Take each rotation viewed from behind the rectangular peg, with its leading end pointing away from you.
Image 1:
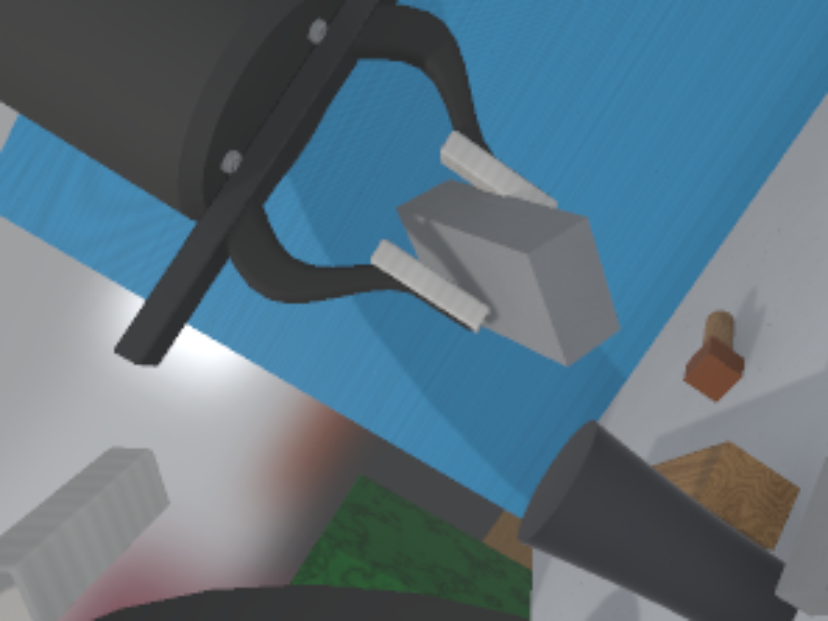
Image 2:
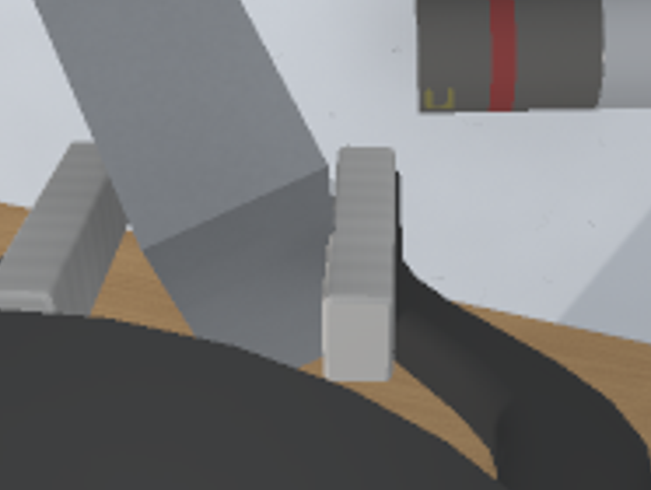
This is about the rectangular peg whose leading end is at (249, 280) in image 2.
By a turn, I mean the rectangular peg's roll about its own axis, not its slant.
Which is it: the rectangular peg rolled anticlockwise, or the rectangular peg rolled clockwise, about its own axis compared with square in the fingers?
Anticlockwise
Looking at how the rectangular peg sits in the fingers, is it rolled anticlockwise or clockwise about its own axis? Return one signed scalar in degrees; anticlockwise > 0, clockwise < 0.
28
